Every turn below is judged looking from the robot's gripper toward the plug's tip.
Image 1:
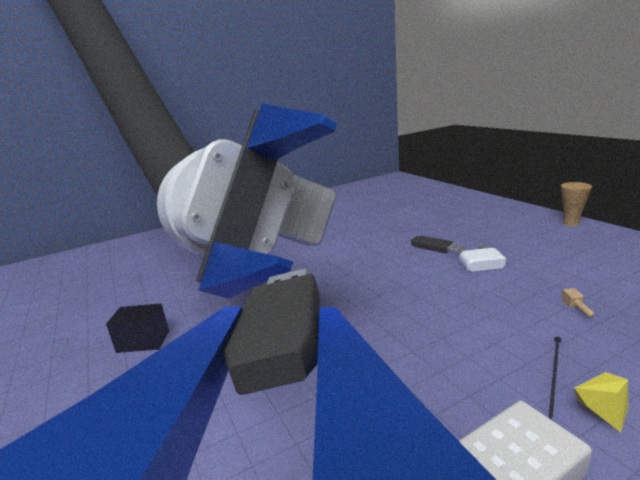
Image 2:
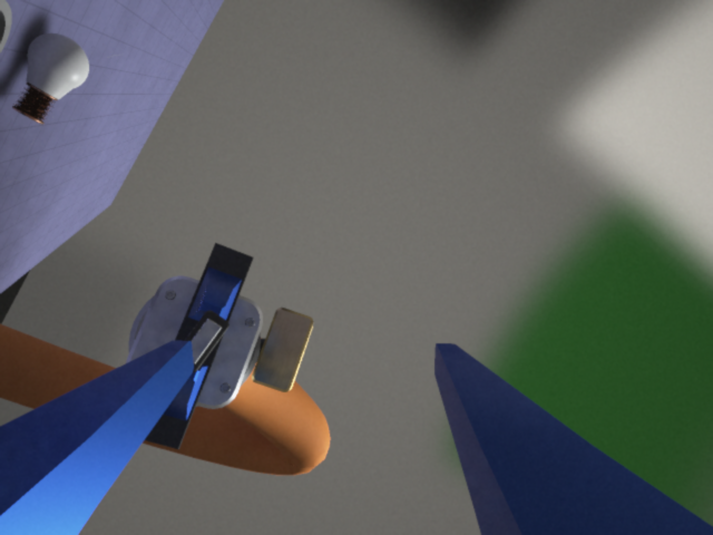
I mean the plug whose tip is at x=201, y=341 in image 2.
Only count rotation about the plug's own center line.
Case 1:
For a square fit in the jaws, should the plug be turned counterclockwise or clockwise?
Clockwise
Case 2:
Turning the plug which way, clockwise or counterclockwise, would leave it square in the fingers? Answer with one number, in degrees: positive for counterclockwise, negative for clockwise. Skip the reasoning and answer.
-15
